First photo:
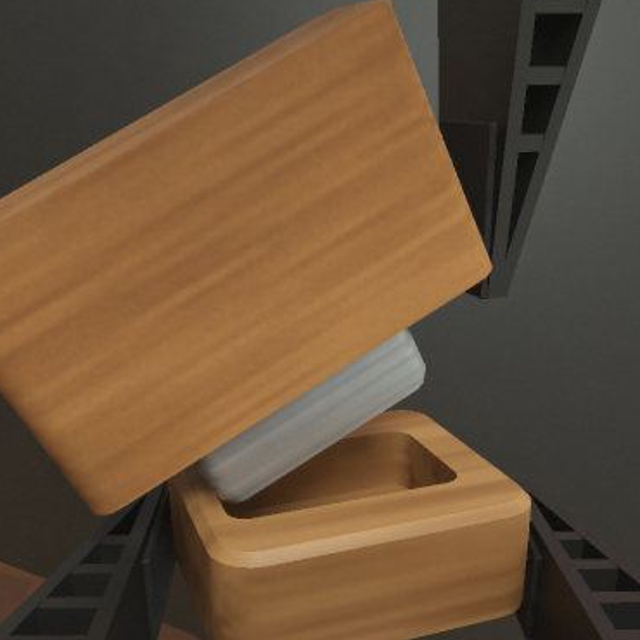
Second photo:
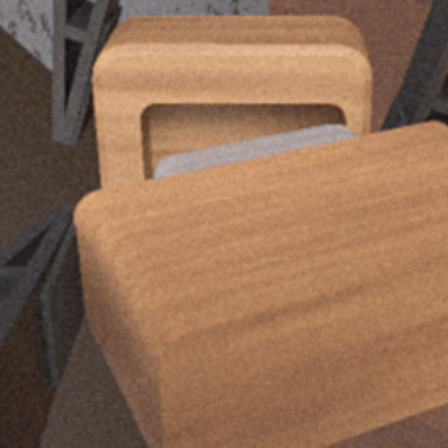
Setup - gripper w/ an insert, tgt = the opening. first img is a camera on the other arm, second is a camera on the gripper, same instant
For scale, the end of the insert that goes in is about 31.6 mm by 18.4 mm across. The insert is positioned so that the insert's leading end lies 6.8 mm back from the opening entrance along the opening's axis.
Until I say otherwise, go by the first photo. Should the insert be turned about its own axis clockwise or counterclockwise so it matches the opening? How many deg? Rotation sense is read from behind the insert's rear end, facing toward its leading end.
0 degrees

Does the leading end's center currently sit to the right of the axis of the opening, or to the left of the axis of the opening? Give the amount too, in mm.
2.3 mm left

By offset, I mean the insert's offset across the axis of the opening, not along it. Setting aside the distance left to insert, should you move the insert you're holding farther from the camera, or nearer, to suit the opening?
Nearer

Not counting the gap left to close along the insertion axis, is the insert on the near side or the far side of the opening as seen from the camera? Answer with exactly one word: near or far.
far

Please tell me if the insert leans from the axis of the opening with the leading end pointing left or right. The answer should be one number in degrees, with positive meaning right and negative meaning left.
25

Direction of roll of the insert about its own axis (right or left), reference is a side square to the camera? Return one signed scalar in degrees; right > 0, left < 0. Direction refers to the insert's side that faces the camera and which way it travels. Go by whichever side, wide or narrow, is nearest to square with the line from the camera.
7

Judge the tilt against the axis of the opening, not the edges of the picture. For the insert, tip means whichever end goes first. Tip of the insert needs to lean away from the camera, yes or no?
No
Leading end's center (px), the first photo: [309, 420]
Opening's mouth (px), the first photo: [327, 470]
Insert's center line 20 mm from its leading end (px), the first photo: [240, 296]
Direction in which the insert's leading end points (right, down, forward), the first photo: [0.43, 0.77, 0.46]
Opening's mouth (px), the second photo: [243, 158]
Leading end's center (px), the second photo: [252, 192]
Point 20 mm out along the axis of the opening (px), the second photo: [237, 221]
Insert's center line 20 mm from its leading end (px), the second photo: [313, 254]
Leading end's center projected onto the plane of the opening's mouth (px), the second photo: [254, 172]
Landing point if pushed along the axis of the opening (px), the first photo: [310, 465]

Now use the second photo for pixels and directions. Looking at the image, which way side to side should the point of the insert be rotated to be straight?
Right

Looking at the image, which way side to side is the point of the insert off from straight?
Left
